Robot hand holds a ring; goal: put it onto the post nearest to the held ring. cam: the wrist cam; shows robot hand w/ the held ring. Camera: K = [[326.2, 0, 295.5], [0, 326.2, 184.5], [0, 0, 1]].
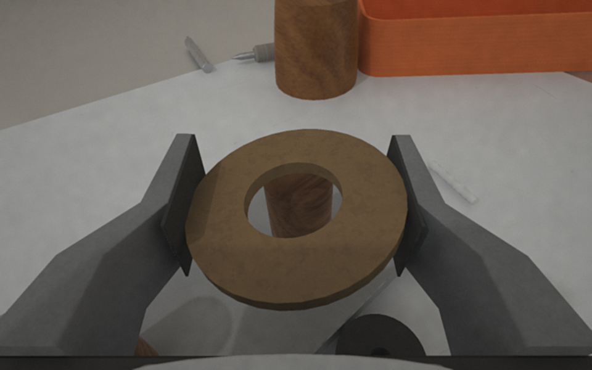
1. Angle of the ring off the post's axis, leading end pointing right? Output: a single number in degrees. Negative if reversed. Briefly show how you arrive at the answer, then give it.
Leading end at [294, 206]
10 mm back along its center line: [288, 180]
If it were straight, that would be at [292, 180]
The difference has a component of 4.3 px left
At about 4.19 px/mm, that's 4.3 / 4.19 = 1.0 mm
Its back end leans asin(1.0 / 10) = 6° that way, so its leading end points right
=> 6
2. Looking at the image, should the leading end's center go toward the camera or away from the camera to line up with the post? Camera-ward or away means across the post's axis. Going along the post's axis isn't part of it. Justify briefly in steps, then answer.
Leading end at [294, 206], post at [297, 172]
Gap along the axis ≈ 12.4 mm
Pushed straight on, it lands at [296, 234]
Its miss has a component of 61.6 px toward the camera
Scale that way ≈ 2.41 px/mm
Offset = 61.6 / 2.41 = 25.6 mm
=> away
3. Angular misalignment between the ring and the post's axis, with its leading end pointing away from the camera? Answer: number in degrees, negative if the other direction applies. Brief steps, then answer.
Leading end at [294, 206]
10 mm back along its center line: [288, 180]
If it were straight, that would be at [292, 180]
The difference has a component of 0.3 px away from the camera
At about 3.0 px/mm, that's 0.3 / 3.0 = 0.1 mm
Its back end leans asin(0.1 / 10) = 1° that way, so its leading end points toward the camera
=> -1
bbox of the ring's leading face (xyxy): [192, 139, 405, 311]
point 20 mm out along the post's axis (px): [294, 123]
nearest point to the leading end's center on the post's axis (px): [295, 143]
